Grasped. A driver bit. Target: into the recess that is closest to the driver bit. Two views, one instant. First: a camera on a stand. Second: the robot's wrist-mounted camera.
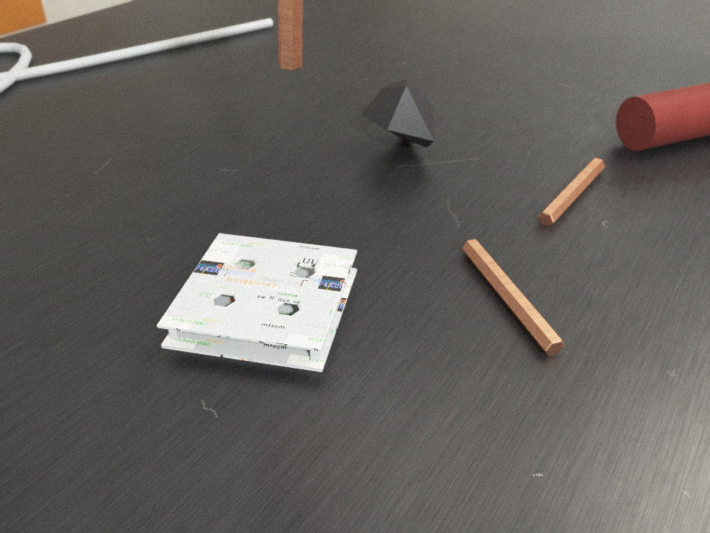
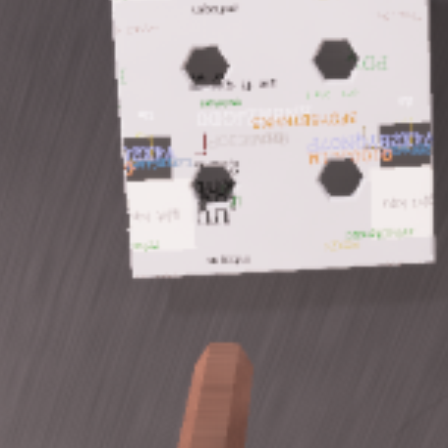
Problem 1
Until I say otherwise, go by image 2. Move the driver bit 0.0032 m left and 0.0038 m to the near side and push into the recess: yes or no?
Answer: No. Tilt the driver bit's rear end 2.9° right, pivoting on its tip. Twist it 3.6° counterclockwise, as seen from its rear end. Then make that move, and push it straight in.
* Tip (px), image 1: [290, 66]
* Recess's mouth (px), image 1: [304, 270]
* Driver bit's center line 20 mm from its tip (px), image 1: [290, 4]
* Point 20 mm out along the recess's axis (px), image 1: [302, 227]
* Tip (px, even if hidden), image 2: [224, 364]
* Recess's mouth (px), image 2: [213, 185]
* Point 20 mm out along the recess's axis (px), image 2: [211, 215]
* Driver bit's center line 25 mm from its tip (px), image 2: [211, 443]
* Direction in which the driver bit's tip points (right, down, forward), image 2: [0.07, -0.23, 0.97]
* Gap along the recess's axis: 0.0799 m
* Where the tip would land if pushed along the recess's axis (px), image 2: [229, 205]
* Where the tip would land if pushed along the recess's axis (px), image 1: [300, 263]
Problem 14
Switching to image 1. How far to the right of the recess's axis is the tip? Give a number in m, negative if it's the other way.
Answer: -0.0014
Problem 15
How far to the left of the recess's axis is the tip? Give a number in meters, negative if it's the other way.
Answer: 0.0014
